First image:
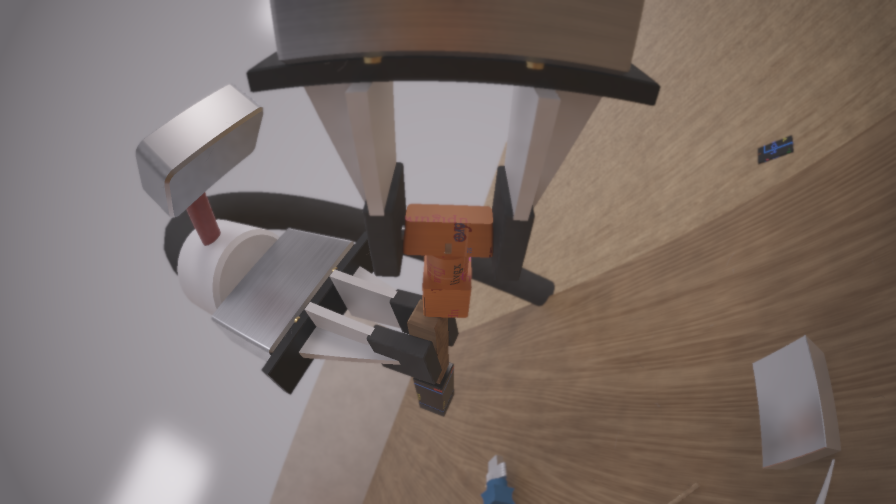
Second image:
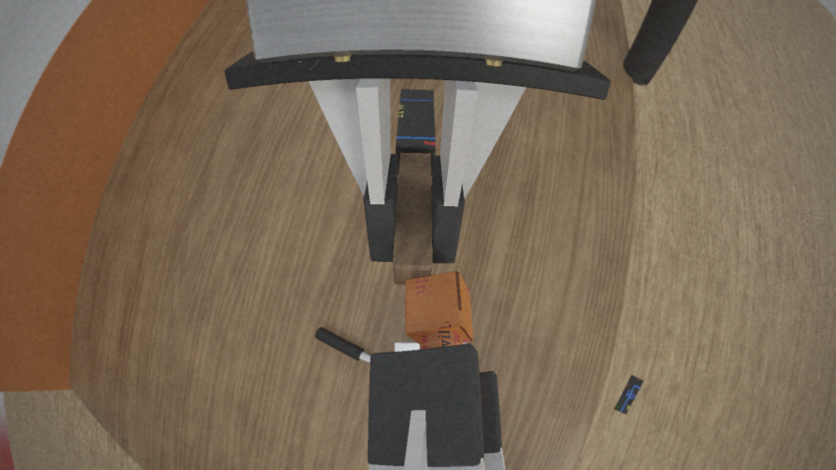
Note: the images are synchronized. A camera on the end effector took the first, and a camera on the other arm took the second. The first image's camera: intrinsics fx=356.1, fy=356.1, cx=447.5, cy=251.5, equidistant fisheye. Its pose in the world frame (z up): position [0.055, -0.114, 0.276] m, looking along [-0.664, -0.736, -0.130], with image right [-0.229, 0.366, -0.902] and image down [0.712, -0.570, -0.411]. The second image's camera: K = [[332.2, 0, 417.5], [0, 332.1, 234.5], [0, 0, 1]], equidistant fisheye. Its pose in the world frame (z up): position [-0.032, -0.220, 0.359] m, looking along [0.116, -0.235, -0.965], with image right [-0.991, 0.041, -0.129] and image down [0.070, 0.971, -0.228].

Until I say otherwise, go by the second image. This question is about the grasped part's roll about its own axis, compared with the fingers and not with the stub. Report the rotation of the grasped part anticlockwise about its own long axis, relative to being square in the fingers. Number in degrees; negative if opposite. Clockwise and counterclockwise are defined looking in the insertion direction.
0.0

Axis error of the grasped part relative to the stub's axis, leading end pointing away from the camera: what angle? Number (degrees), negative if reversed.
-1.7

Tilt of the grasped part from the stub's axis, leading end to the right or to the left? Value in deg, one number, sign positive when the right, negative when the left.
-1.3

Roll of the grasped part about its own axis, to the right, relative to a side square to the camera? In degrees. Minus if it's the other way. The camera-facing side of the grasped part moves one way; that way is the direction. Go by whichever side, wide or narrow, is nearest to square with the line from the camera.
-15.3

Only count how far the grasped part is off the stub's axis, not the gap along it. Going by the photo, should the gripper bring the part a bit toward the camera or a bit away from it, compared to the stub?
A bit toward the camera, 5 mm.

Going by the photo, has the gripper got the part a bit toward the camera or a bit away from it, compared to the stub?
A bit away from the camera, 5 mm.

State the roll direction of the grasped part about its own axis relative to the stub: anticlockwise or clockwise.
Anticlockwise

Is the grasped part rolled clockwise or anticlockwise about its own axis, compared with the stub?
Anticlockwise
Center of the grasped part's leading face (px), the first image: (446, 299)
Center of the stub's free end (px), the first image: (427, 314)
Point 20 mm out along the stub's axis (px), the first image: (424, 282)
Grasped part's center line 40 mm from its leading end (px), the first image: (449, 224)
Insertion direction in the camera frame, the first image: [0.01, 0.68, 0.73]
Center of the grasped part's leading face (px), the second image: (438, 286)
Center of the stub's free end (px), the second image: (412, 277)
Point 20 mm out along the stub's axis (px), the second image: (410, 337)
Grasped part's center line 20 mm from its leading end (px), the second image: (441, 345)
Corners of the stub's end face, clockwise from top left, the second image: (395, 269), (429, 270), (427, 285), (396, 284)
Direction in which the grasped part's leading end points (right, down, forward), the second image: [-0.01, -0.82, 0.57]
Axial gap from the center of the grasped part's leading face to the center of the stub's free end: 1 mm
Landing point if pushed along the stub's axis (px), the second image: (438, 284)
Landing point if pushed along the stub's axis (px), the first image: (446, 300)

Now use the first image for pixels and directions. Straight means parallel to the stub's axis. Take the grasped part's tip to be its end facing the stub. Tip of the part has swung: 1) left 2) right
1

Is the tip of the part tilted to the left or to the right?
The tip is tilted to the left.
